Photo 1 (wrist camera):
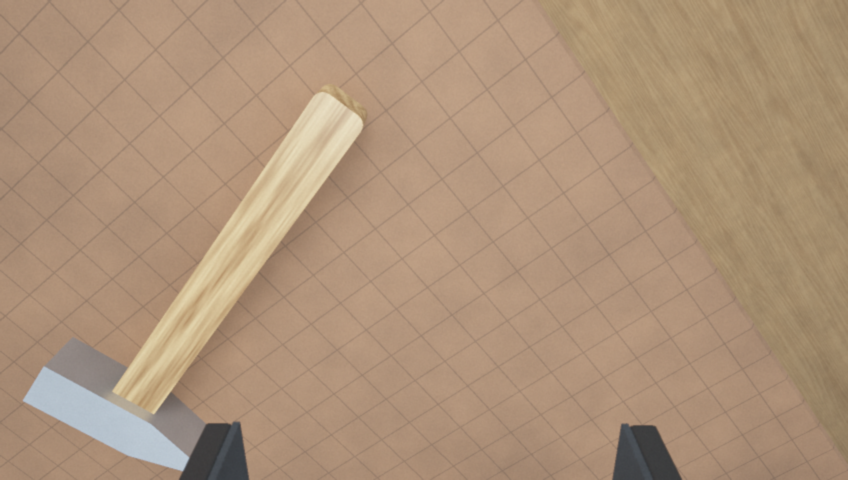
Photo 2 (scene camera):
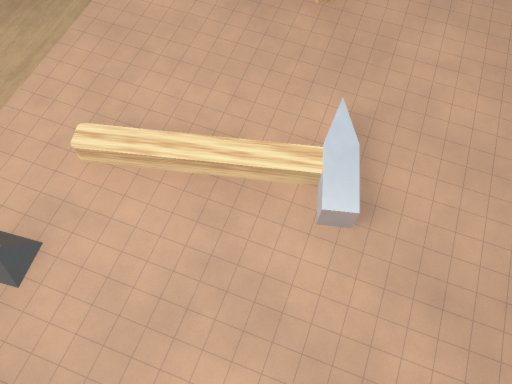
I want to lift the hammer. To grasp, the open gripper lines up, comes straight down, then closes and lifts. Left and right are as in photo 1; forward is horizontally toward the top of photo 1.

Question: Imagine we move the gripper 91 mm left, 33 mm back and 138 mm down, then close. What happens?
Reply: It's held firmly, and lifts cleanly.

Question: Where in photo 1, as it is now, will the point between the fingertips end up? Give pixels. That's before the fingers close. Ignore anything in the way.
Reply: (216, 280)

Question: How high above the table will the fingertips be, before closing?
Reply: 8 mm

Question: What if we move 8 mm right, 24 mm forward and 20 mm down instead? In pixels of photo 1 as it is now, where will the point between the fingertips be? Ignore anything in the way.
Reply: (469, 303)

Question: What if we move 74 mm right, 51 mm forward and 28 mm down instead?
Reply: (795, 172)

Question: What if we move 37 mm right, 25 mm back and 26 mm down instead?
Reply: (577, 463)

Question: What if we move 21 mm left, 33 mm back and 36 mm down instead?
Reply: (351, 459)

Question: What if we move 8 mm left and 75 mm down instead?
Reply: (403, 283)
